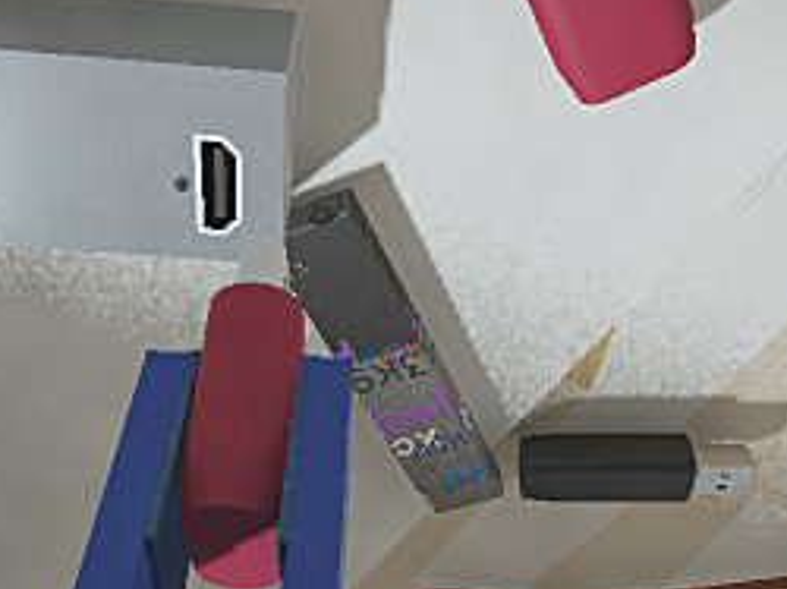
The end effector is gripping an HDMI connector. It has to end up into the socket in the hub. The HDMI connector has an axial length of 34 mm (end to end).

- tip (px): x=268, y=276
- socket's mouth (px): x=219, y=187
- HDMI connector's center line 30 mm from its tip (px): x=239, y=511
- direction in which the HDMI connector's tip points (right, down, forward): [0.02, -0.80, 0.60]
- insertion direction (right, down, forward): [0.00, -0.67, 0.74]
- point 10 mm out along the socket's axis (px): x=209, y=227
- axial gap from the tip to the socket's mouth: 29.4 mm
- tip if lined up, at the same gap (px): x=187, y=320
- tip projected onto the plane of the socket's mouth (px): x=288, y=146
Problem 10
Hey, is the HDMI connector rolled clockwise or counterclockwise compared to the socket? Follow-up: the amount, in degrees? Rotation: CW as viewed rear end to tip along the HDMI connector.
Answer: counterclockwise, 3 degrees
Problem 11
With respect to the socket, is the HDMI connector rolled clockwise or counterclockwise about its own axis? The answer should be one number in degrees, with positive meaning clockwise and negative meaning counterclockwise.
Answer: -3
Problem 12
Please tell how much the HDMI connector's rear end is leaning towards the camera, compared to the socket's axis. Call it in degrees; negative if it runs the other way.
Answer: -11
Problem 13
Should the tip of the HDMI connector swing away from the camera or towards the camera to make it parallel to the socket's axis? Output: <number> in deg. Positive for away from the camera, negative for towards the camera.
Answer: 11
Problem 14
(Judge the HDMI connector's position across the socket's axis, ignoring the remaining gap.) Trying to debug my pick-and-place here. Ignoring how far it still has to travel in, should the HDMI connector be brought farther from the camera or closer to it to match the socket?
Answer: Farther
